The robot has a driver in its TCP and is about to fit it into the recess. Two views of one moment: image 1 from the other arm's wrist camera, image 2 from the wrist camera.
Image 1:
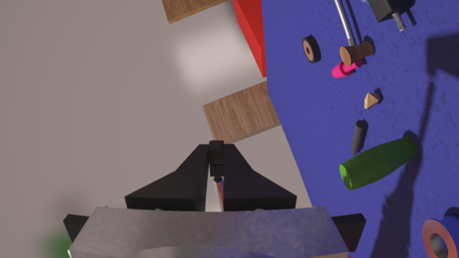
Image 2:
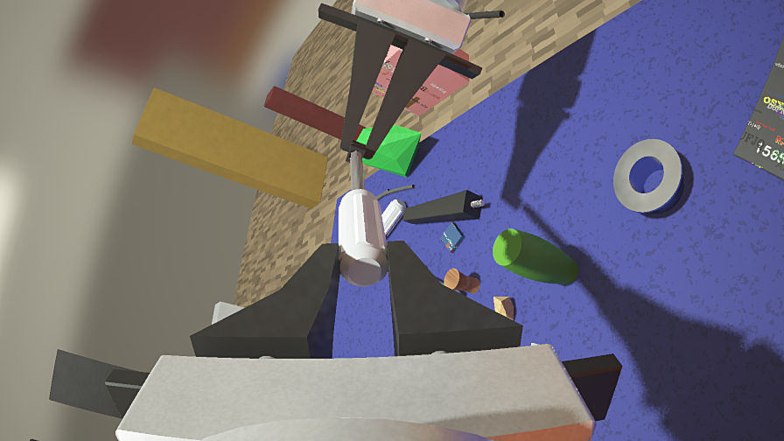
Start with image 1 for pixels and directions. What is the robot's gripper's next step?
Tilt the driver's back end 6° left and 6° closer to the camera, pivoting on its leading end. Roll it 17° clockwise, as seen from its back end. Move the driver 1 mm farther from the camera. Then guide it straight in.
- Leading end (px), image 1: [217, 178]
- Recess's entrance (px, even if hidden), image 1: [217, 171]
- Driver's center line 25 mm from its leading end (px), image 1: [222, 198]
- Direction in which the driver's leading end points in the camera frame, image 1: [-0.11, -0.76, -0.64]
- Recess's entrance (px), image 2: [355, 155]
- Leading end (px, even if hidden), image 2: [355, 155]
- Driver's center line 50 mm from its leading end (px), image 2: [358, 188]
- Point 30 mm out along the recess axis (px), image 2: [353, 166]
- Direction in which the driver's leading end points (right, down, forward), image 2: [-0.10, -0.47, 0.88]
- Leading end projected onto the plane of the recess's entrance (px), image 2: [356, 153]
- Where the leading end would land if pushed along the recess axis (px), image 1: [217, 172]
